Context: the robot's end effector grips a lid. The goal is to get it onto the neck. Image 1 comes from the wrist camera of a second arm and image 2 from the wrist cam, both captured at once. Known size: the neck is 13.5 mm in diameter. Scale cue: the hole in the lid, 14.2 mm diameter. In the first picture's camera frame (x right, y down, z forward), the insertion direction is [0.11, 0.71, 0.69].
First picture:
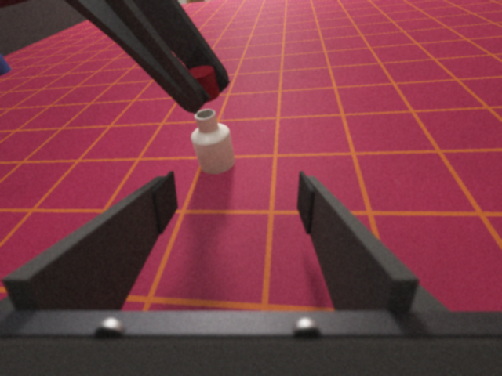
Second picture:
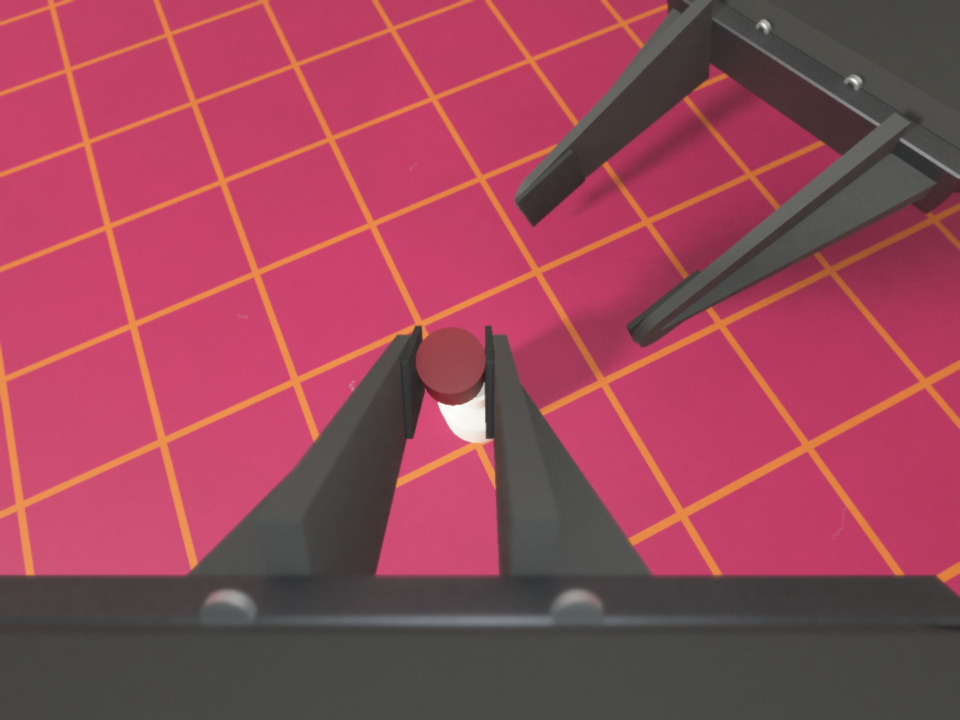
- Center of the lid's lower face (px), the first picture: (205,96)
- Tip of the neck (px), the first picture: (204,114)
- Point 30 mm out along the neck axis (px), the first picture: (192,64)
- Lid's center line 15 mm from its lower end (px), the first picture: (198,72)
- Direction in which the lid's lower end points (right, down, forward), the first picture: [0.15, 0.70, 0.70]
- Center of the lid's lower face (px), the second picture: (453,375)
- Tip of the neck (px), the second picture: (474,380)
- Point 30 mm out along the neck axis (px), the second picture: (468,346)
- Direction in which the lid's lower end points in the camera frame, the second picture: [0.00, 0.30, 0.96]
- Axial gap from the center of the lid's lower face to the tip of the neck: 8.7 mm
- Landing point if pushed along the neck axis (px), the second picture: (456,383)
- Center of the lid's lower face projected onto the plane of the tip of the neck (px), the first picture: (209,109)
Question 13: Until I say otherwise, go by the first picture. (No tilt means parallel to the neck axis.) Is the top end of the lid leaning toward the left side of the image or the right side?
Left side
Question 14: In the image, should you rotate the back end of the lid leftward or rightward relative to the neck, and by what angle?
Rightward, 2°
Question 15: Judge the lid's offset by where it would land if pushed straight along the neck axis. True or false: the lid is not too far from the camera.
False
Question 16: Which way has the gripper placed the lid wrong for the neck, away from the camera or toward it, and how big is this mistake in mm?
Away from the camera, 4.5 mm.
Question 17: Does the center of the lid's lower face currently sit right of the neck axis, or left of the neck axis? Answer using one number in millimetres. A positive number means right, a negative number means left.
3.2
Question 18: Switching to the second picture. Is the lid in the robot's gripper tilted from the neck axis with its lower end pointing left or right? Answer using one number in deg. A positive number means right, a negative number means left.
-2
